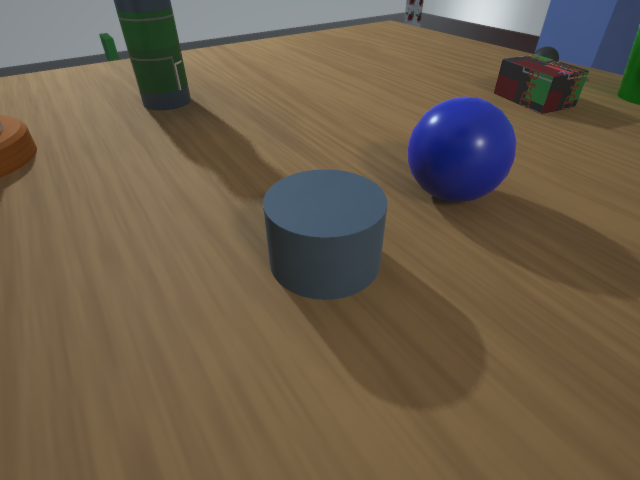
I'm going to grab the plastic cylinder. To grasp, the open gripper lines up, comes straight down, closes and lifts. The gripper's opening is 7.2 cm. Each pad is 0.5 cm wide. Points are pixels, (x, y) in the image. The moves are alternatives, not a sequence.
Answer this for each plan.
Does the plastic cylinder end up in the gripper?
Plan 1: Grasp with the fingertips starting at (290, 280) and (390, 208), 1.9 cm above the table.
Yes
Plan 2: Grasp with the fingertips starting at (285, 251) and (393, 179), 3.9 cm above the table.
No
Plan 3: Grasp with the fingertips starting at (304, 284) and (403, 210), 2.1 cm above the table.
No
